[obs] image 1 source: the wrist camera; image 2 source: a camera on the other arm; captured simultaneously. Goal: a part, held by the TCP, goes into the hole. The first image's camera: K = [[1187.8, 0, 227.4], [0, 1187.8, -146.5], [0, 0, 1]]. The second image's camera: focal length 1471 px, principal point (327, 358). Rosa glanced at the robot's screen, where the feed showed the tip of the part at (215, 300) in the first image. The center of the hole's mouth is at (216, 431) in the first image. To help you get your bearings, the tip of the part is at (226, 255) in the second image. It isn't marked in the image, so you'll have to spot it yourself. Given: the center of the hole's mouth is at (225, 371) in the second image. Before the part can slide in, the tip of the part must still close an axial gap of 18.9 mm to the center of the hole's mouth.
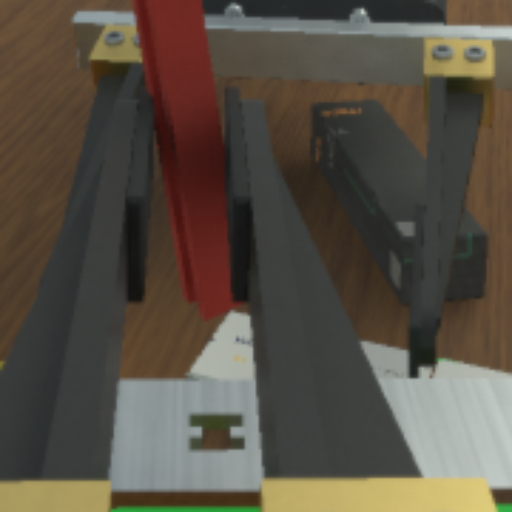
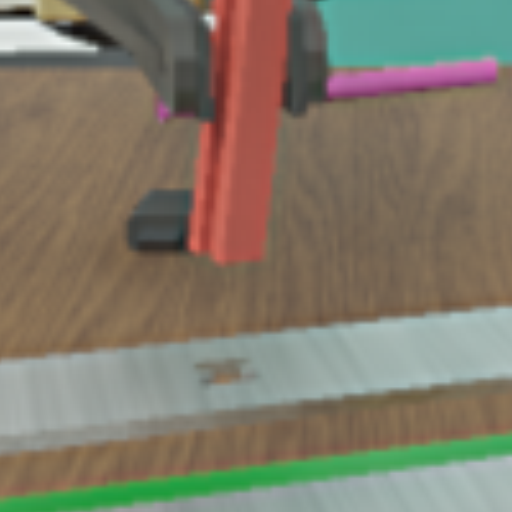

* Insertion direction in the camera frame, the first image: [-0.01, 0.98, 0.18]
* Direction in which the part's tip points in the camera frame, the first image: [0.14, 0.96, 0.24]
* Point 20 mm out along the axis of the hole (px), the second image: (219, 239)
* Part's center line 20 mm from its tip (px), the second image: (241, 110)
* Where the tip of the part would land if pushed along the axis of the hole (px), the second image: (231, 380)
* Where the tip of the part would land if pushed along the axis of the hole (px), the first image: (214, 416)

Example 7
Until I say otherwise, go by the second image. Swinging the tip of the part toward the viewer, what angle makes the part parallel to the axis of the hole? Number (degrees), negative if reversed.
-5

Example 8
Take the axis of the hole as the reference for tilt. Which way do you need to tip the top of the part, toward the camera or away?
toward

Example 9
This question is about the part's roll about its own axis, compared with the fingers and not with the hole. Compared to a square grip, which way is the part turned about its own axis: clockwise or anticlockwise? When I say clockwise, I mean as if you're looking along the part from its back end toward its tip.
Anticlockwise

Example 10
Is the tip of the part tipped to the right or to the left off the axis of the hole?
Left

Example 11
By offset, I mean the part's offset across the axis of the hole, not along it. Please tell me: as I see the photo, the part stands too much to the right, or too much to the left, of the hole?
Too much to the right

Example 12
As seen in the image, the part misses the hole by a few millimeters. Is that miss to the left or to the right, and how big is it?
To the right, 1 mm

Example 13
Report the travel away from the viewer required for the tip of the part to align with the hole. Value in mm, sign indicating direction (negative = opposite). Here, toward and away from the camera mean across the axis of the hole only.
3

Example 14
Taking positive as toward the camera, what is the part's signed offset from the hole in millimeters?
+3 mm

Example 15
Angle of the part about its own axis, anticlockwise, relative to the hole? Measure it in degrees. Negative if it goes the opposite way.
27

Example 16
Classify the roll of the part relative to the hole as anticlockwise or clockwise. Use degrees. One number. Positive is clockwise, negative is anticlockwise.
-27
